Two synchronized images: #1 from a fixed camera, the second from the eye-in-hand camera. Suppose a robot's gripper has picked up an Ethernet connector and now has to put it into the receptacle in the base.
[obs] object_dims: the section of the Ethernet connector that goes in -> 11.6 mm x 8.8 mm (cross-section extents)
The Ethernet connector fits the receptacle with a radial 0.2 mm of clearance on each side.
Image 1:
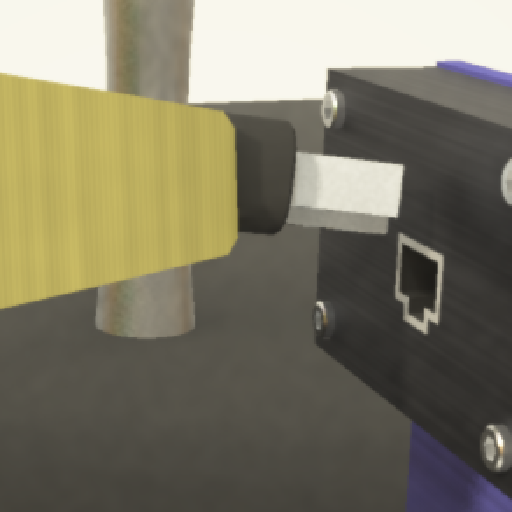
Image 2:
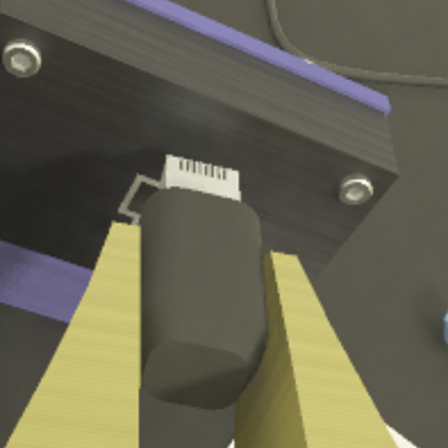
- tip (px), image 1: [386, 191]
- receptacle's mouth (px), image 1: [418, 277]
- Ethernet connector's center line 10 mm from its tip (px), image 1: [312, 183]
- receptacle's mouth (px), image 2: [165, 206]
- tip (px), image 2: [197, 180]
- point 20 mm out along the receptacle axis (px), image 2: [162, 289]
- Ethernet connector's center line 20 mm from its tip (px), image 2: [196, 250]
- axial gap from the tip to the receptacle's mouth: 6 mm
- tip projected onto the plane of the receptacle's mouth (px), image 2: [197, 158]
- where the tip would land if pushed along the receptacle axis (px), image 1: [425, 190]
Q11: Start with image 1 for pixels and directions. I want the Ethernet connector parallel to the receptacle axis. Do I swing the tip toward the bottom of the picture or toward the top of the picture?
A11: up
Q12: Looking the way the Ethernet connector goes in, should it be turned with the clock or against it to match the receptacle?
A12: With it
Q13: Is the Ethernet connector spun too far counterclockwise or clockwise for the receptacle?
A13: Counterclockwise
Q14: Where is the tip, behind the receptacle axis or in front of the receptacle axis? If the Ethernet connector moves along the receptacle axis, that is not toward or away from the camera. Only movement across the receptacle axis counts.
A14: in front
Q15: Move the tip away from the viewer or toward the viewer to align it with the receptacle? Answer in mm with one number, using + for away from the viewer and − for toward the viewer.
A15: +3
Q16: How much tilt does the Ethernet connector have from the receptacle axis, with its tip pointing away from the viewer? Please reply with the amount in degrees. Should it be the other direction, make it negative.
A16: -3
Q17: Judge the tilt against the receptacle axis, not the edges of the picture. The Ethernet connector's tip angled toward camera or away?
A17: toward
